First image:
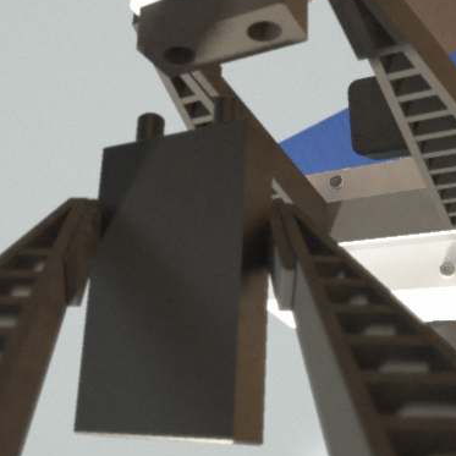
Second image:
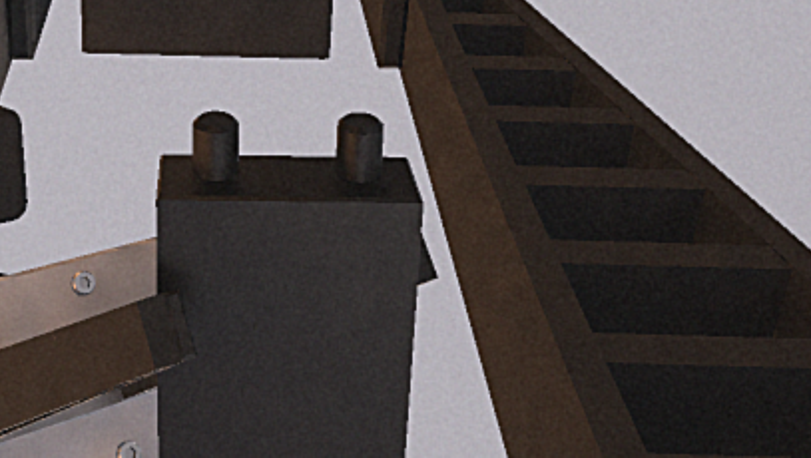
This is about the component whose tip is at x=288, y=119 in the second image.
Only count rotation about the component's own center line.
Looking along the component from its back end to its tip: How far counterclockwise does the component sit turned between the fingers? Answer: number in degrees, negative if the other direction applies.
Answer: 31

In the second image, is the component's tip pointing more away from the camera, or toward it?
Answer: toward
